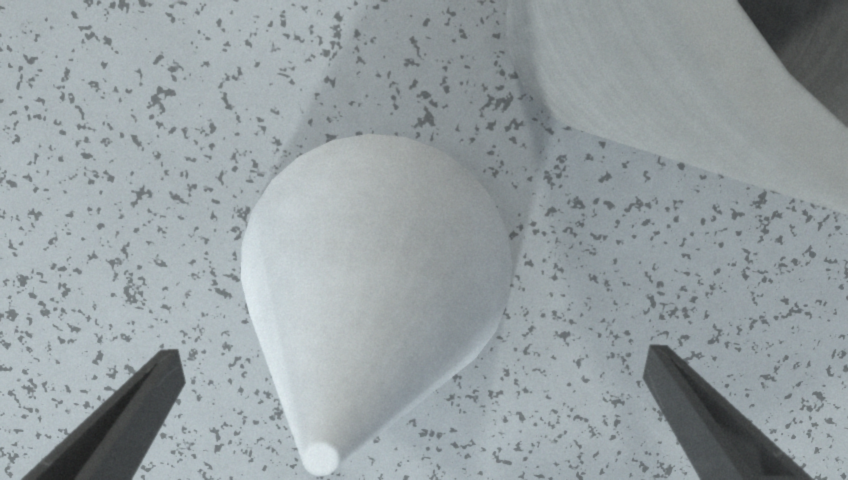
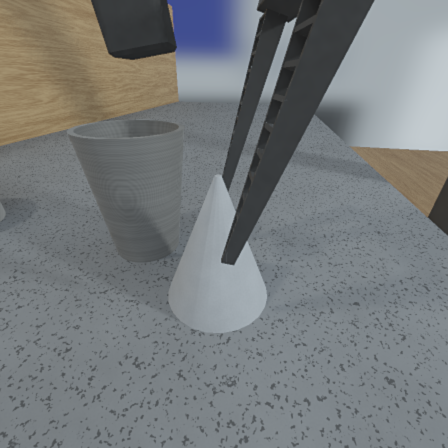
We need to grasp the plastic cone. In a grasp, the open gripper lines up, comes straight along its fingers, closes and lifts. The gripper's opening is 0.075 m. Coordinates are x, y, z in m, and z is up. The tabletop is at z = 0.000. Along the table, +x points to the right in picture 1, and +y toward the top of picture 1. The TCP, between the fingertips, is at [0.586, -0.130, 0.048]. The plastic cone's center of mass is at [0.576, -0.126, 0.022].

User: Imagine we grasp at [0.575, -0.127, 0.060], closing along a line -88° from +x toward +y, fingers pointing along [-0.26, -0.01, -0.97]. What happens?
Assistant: It's held firmly, and lifts cleanly.
